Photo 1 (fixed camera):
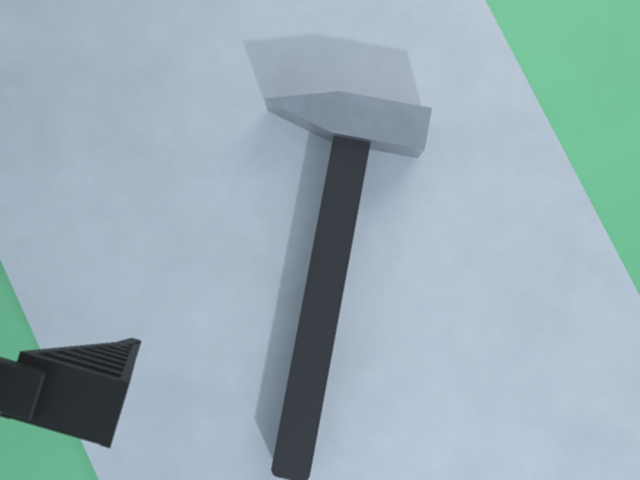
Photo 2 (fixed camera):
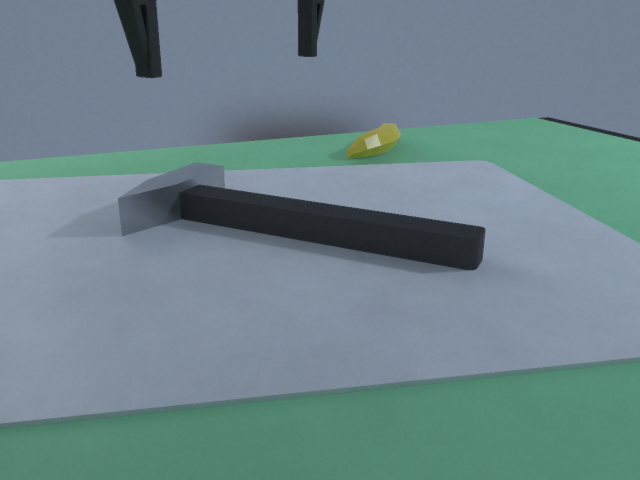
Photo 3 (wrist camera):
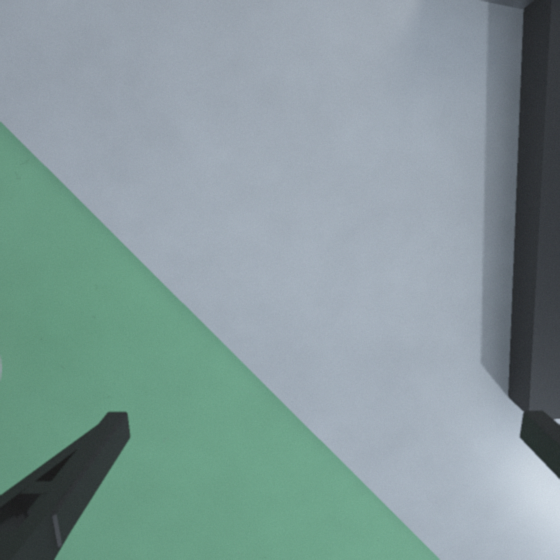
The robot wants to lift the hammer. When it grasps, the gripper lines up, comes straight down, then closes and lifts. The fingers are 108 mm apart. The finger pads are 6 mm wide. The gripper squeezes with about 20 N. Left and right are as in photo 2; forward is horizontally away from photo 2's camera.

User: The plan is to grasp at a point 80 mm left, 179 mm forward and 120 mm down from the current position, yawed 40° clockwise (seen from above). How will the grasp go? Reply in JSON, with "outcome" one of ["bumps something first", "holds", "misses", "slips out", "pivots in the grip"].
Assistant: {"outcome": "slips out"}
